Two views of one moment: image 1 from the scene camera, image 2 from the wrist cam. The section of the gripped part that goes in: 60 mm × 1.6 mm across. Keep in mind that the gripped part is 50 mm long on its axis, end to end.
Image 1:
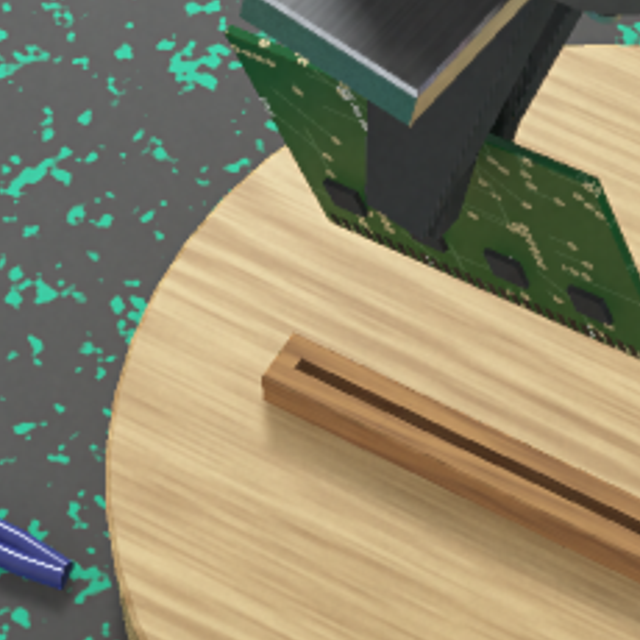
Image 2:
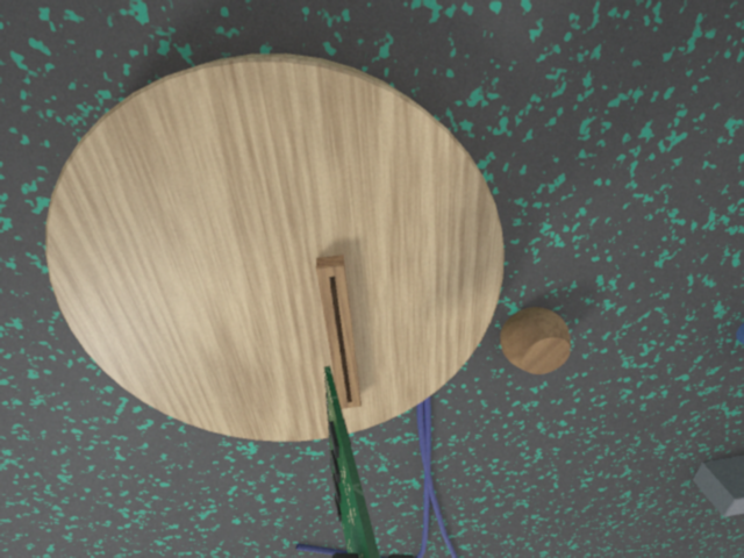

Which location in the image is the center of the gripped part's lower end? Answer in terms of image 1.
(499, 292)
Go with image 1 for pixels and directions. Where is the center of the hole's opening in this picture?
(469, 445)
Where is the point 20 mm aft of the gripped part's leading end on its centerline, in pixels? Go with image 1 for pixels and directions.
(463, 220)
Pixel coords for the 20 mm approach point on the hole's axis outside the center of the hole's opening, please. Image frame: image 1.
(468, 374)
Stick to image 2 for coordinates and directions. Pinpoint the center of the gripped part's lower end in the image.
(330, 429)
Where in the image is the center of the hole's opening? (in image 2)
(341, 346)
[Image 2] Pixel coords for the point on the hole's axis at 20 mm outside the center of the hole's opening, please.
(344, 387)
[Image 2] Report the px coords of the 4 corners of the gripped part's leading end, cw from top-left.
(323, 368), (330, 367), (335, 471), (331, 473)
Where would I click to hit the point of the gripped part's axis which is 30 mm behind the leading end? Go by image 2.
(357, 548)
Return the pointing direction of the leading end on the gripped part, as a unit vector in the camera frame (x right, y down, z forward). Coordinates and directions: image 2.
[-0.28, -0.65, 0.71]
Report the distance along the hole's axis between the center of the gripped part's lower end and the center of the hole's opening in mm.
37.1 mm
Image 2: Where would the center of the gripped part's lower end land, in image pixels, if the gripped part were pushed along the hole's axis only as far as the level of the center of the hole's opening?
(328, 342)
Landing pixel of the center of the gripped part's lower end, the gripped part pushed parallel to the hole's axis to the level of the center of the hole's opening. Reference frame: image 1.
(500, 429)
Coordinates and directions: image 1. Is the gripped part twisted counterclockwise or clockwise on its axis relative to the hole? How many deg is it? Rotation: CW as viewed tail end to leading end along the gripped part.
Clockwise, 4 deg
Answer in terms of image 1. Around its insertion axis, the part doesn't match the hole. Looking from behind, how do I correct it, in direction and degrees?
Counter-clockwise by 4°
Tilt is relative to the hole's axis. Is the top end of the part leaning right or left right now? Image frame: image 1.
Left
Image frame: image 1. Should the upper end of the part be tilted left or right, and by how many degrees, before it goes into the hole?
Right, 14 degrees
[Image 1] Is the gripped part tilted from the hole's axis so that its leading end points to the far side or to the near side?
Far side
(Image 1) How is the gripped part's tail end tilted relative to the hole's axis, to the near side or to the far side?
Near side
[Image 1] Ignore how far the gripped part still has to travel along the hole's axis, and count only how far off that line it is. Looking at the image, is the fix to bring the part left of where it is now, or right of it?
The fix is to bring it left.
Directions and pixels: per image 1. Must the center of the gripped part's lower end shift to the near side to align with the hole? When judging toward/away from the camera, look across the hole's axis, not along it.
Yes
